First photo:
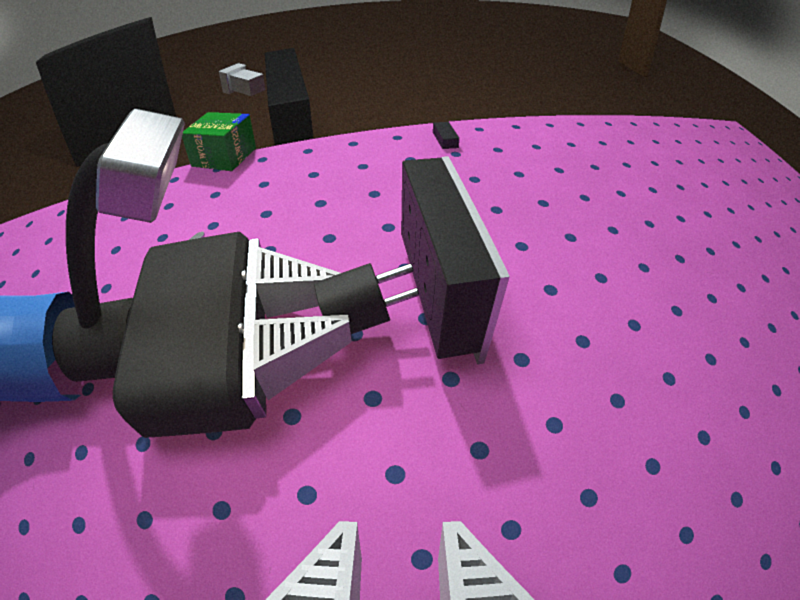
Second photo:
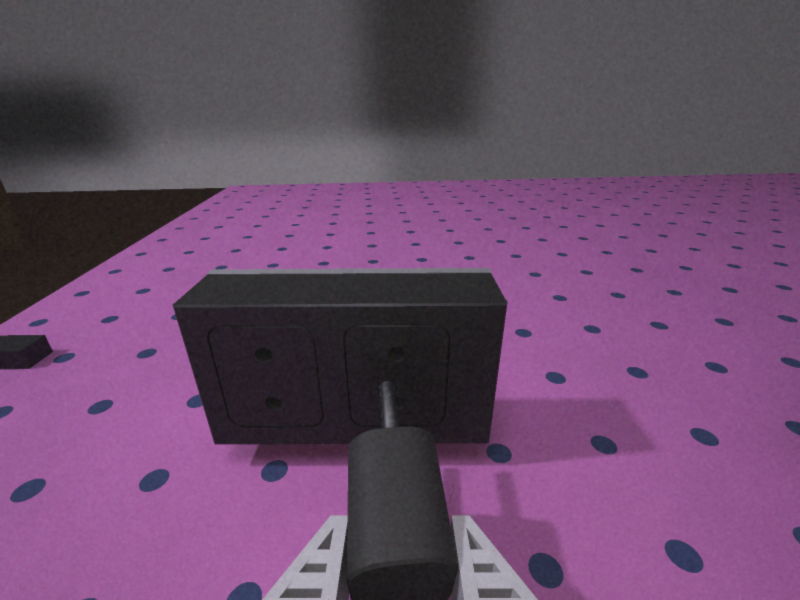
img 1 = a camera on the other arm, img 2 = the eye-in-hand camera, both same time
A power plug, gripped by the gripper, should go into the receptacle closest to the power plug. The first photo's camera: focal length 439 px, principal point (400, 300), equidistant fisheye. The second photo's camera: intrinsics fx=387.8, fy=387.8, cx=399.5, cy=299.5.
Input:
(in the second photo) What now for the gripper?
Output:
Swing the power plug's back end 6° left and 11° toward the camera, pivoting on its tip. Move the power plug 2.9 mm right and 6.5 mm toward the camera. Then push it straight in.
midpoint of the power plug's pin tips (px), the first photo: (415, 280)
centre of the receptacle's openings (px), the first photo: (426, 274)
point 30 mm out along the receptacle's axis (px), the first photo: (365, 282)
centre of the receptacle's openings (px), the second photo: (397, 379)
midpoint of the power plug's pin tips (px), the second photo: (387, 405)
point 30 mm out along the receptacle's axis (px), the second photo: (396, 456)
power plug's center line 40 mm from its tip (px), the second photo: (399, 548)
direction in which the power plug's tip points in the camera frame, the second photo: [-0.10, -0.61, 0.79]
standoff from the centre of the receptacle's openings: 4.5 mm
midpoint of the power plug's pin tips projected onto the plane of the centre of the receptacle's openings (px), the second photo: (387, 395)
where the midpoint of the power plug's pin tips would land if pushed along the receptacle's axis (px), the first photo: (424, 278)
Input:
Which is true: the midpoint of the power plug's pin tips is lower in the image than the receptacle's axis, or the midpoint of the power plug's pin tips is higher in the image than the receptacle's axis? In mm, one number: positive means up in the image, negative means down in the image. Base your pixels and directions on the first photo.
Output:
-2.0
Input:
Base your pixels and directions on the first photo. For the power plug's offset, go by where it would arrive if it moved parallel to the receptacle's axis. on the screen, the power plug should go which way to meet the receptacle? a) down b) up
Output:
b
